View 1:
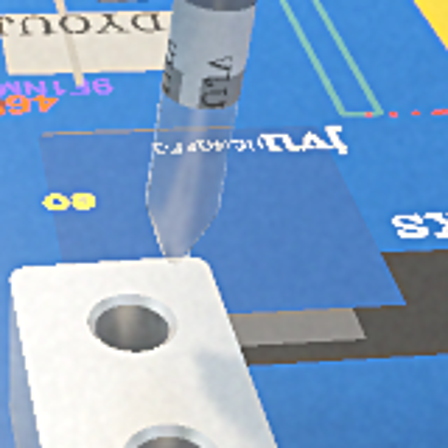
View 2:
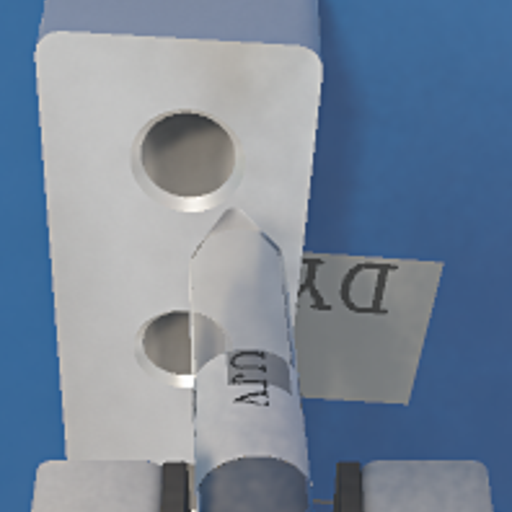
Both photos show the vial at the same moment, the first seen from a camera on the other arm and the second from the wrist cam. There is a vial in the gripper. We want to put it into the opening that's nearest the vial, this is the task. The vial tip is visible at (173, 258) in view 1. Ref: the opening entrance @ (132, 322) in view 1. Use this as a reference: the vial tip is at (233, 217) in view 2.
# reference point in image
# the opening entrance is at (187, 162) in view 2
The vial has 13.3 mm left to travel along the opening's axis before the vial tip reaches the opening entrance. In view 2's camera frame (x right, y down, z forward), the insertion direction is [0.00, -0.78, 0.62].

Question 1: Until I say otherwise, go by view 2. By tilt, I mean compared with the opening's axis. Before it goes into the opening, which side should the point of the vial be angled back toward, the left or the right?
It should be angled back toward the right.

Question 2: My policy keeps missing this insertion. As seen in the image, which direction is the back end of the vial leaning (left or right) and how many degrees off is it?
Right, 3.1 degrees

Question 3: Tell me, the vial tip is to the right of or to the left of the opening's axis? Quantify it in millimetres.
Right, 6.5 mm

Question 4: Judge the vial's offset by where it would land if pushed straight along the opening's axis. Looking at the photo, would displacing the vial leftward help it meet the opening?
Yes

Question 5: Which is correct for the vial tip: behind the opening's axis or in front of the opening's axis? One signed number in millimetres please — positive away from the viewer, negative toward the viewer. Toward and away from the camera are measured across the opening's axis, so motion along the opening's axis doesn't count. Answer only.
-0.6

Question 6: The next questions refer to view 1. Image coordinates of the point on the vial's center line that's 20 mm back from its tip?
(188, 162)

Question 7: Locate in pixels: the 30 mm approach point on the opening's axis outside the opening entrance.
(143, 183)

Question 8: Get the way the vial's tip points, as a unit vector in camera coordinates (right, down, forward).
[-0.09, 0.80, 0.59]

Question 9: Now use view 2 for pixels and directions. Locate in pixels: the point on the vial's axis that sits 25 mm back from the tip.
(242, 340)

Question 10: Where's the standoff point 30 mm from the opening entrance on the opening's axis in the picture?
(180, 298)

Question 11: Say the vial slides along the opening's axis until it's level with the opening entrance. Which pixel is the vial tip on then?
(234, 161)

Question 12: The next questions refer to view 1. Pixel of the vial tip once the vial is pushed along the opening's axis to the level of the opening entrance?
(167, 317)

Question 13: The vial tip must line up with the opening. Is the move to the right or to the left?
Left

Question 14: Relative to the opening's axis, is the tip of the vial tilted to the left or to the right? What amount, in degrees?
Left, 2.9 degrees

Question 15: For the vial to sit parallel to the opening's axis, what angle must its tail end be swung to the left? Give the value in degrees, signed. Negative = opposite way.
2.9
